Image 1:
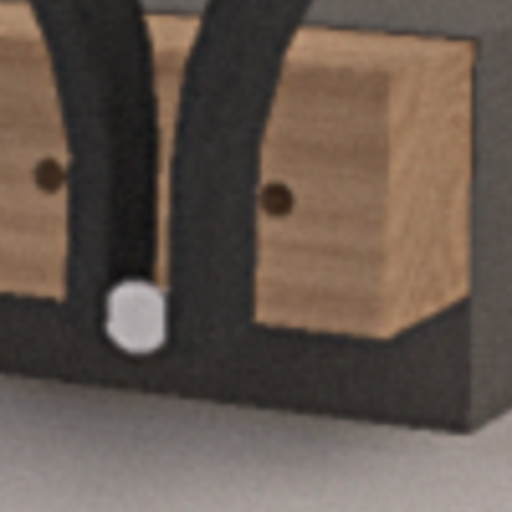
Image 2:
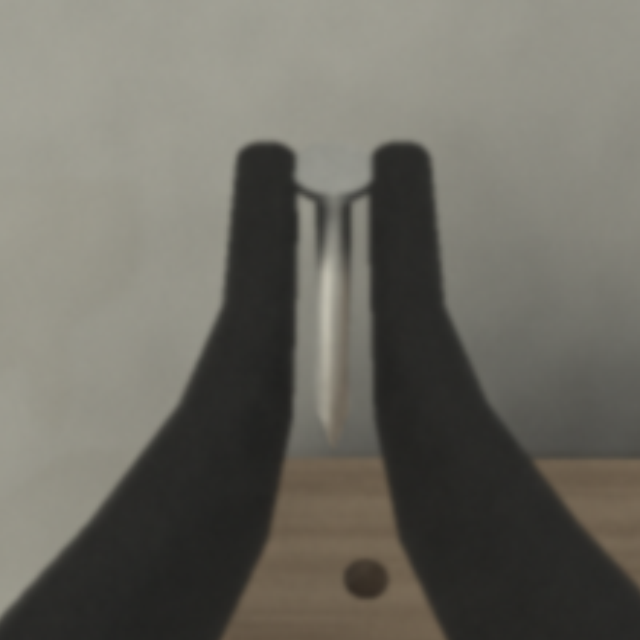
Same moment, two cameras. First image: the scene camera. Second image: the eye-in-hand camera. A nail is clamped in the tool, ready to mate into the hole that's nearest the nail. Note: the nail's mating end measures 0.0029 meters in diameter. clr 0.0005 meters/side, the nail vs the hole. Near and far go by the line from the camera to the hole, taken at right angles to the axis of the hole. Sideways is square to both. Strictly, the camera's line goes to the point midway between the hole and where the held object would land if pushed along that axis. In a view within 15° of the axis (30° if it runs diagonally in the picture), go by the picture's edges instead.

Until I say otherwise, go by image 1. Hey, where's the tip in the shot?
(258, 260)
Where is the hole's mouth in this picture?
(276, 199)
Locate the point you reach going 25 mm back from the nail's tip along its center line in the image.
(152, 310)
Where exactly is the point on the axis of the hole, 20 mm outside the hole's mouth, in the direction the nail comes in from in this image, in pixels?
(191, 234)
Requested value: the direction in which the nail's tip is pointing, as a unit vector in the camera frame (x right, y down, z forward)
[0.40, -0.06, 0.91]
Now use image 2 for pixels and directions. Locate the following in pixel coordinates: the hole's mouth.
(366, 578)
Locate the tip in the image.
(333, 445)
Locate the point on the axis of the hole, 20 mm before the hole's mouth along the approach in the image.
(373, 396)
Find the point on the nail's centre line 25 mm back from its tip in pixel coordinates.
(333, 202)
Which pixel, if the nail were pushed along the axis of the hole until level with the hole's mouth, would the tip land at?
(330, 537)
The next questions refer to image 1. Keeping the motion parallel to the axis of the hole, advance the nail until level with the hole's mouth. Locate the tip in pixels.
(301, 241)
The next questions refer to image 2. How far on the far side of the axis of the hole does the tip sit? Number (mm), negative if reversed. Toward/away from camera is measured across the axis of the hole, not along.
4
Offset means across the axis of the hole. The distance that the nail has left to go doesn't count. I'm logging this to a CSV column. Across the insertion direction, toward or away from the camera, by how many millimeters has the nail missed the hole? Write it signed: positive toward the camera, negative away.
-4
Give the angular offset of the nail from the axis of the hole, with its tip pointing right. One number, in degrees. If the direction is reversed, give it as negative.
1
